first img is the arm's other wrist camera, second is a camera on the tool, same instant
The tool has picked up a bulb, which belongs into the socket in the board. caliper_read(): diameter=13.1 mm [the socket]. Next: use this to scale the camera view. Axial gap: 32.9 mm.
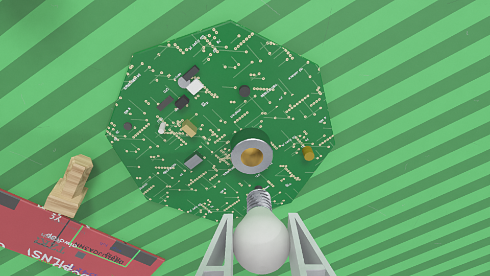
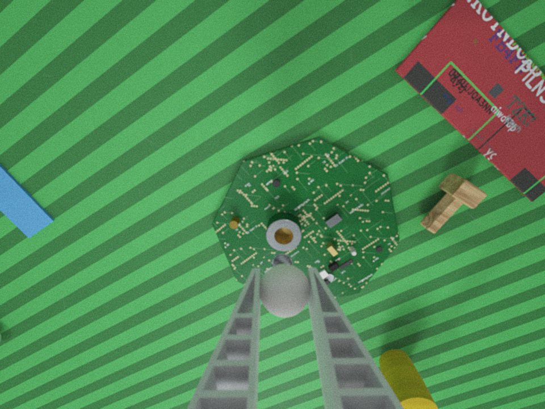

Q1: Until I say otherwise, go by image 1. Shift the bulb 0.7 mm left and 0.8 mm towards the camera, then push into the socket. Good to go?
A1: No. Swing the bulb's rear end 3 degrees right and 3 degrees towards the camera, pivoting on its leading end. Then make that move, and push it straight in.
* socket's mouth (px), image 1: (252, 157)
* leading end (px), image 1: (258, 197)
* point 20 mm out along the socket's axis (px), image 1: (254, 179)
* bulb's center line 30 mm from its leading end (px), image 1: (261, 249)
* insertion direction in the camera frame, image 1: [-0.06, -0.52, 0.85]
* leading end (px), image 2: (282, 262)
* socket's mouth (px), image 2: (283, 236)
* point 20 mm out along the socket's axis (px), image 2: (283, 251)
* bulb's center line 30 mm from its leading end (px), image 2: (285, 294)
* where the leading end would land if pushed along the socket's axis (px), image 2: (282, 235)
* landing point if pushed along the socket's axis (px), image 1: (253, 158)
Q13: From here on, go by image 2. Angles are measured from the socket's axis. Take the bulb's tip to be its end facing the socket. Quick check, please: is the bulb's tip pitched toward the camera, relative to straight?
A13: No
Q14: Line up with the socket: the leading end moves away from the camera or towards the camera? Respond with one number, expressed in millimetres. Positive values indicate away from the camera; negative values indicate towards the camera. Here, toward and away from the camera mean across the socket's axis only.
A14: +0.7
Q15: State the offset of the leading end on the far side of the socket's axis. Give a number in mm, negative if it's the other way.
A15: -0.7
